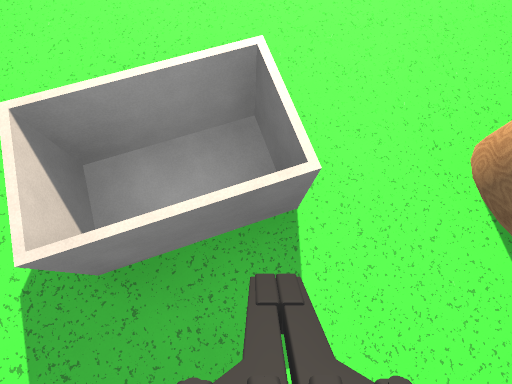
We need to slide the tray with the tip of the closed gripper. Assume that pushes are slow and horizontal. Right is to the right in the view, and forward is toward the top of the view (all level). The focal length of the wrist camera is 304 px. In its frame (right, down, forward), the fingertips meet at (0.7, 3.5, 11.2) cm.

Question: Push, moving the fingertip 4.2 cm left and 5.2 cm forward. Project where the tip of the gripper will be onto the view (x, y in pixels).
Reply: (172, 157)

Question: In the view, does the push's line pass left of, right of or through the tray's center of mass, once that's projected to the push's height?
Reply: Through it

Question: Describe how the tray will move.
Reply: It slides along with almost no turn.

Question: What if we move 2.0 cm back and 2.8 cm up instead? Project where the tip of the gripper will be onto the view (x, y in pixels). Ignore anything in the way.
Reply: (286, 369)

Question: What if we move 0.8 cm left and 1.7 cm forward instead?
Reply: (254, 240)

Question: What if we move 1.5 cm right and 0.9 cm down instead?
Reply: (309, 288)
